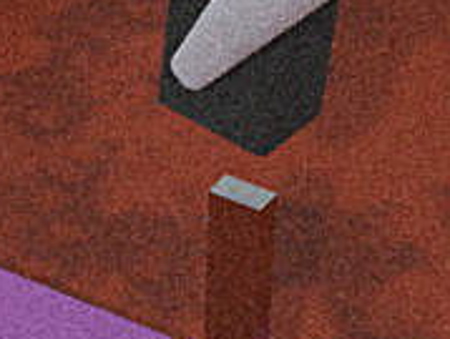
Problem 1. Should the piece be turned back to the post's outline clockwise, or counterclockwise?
counterclockwise
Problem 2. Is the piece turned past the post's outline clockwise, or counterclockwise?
clockwise
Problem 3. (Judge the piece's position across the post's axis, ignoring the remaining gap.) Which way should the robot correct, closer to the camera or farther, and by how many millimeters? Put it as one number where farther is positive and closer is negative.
-1.4 mm
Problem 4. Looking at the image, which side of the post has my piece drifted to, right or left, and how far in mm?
Left, 0.8 mm
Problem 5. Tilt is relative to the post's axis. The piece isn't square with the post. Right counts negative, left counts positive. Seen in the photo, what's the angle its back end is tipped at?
-5°
